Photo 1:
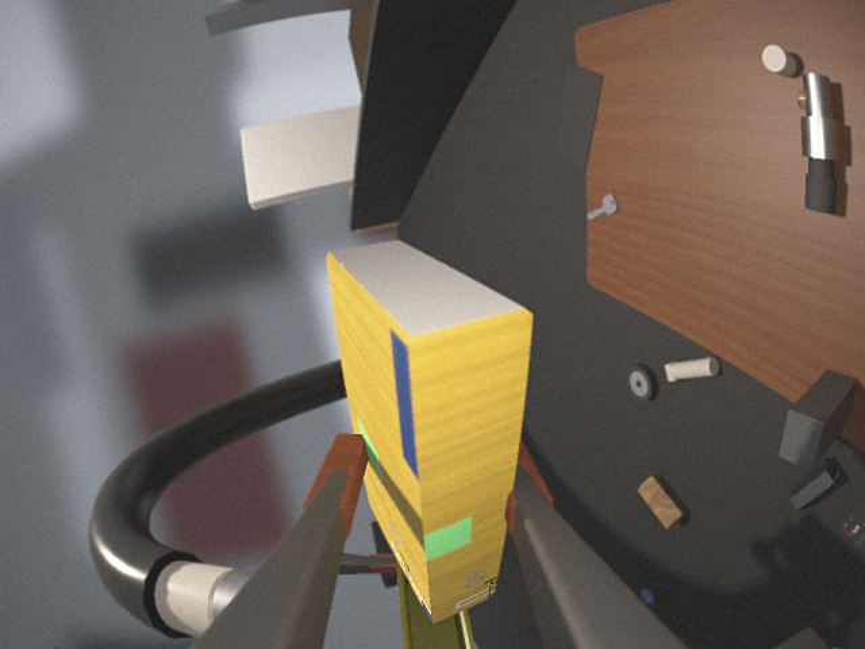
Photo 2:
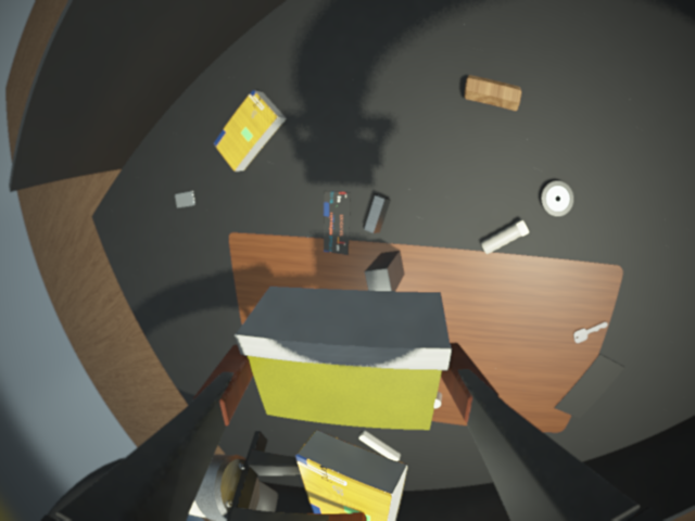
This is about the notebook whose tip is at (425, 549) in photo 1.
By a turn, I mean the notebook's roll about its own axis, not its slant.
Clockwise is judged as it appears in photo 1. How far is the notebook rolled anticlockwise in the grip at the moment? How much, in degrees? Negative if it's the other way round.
24

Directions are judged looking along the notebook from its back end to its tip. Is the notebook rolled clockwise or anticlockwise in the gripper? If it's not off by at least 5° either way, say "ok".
Anticlockwise

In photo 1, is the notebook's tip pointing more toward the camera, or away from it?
Away

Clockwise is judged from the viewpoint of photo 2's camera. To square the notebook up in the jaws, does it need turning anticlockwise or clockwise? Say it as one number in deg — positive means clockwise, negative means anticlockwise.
-24

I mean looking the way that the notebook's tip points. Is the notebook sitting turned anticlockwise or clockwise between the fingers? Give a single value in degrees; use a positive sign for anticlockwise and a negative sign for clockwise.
24
